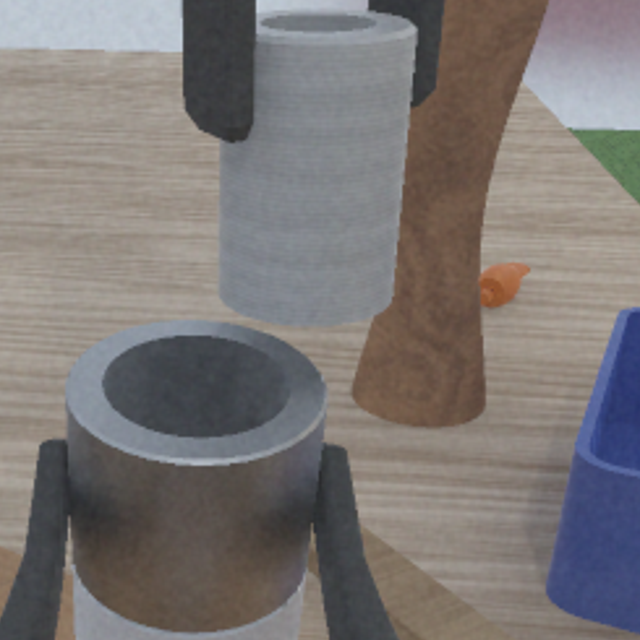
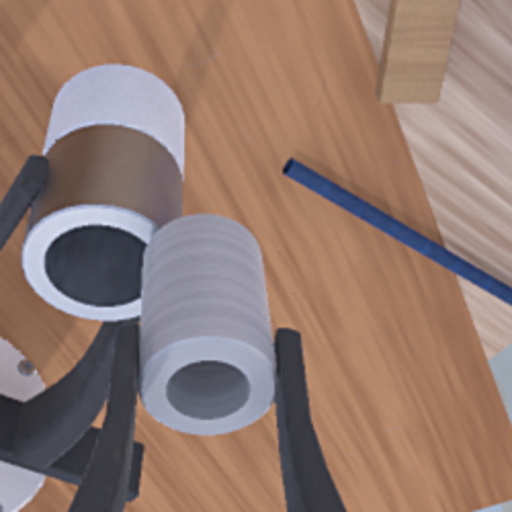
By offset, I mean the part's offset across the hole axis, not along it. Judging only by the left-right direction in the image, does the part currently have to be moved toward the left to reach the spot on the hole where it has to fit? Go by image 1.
Yes
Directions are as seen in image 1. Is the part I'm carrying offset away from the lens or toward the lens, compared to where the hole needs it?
It's offset away from the lens.
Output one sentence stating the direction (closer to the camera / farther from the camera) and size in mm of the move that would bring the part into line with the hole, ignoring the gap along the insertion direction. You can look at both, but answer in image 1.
Move it 15 mm closer to the camera.
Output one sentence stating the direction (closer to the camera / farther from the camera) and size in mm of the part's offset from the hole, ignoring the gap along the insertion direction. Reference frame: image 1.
The part is 15 mm farther from the camera.
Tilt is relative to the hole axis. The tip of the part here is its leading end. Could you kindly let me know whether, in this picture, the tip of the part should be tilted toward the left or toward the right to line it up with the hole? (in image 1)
The tip should be tilted toward the left.
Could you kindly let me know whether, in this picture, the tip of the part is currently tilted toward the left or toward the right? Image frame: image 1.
The tip is tilted toward the right.
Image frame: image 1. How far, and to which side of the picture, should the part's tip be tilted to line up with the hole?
2° to the left
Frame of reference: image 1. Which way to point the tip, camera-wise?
Away from the camera.
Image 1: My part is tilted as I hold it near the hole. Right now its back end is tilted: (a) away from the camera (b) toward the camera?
a
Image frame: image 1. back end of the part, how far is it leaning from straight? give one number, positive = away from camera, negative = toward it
+6°
